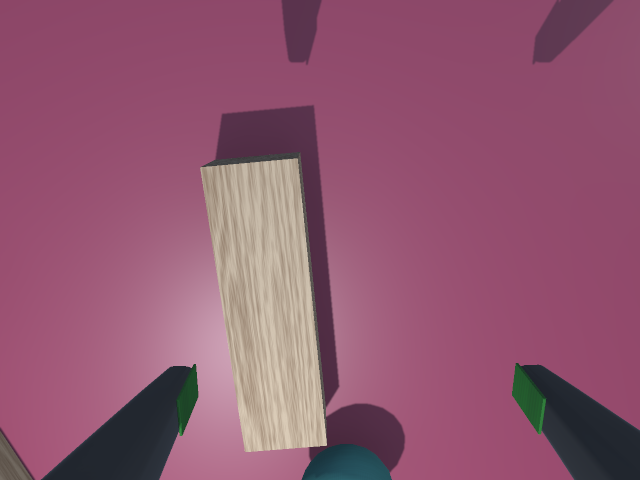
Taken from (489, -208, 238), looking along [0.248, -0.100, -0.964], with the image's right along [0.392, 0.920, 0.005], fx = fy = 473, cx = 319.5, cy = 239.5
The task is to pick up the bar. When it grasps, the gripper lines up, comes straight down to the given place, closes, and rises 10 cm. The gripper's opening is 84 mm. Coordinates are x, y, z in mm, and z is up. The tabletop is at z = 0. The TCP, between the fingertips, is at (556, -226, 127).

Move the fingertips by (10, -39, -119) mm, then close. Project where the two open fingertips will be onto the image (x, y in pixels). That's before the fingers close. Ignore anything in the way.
(194, 296) and (355, 296)

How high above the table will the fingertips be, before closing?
8 mm

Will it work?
Yes.

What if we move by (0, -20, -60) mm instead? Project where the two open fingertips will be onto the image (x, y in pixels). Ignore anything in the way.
(189, 312) and (403, 312)

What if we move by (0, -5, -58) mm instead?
(223, 300) and (441, 299)
